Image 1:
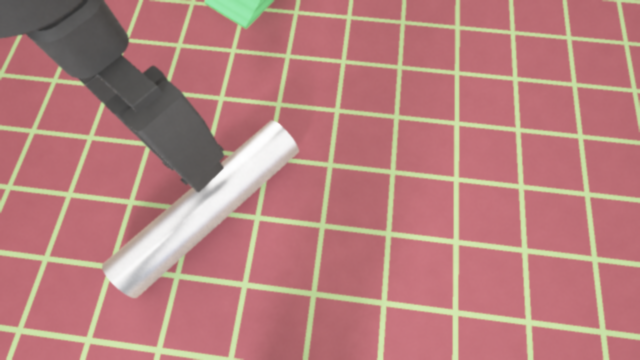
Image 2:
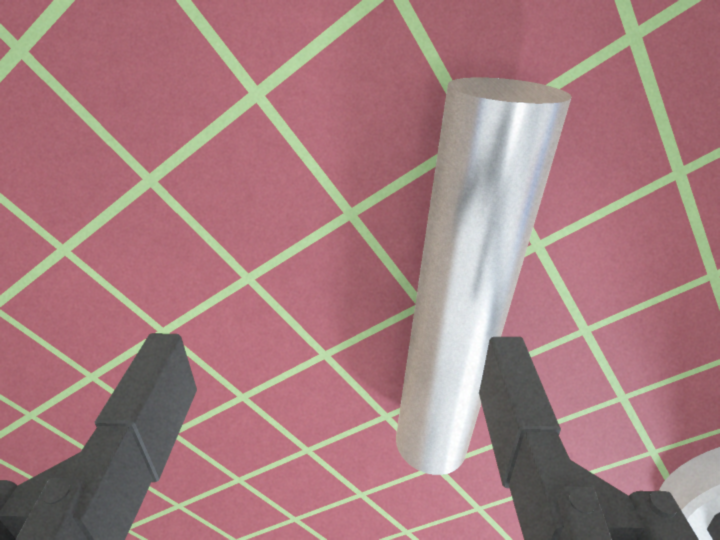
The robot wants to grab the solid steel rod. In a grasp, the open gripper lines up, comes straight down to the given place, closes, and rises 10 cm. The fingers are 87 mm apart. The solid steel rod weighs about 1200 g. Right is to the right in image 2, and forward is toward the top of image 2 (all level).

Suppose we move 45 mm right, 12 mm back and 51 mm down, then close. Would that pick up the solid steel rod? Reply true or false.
true

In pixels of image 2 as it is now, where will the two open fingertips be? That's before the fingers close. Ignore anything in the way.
(348, 295) and (564, 296)

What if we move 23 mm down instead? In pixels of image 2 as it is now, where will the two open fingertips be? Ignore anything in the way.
(212, 315) and (469, 317)

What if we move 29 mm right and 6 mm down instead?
(289, 350) and (574, 353)

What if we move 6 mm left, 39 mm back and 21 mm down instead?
(214, 397) and (440, 400)

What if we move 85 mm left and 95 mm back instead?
(36, 523) and (242, 527)

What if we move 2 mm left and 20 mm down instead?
(203, 319) and (463, 321)

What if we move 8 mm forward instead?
(184, 343) and (487, 346)

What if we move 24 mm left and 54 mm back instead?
(155, 468) and (393, 472)
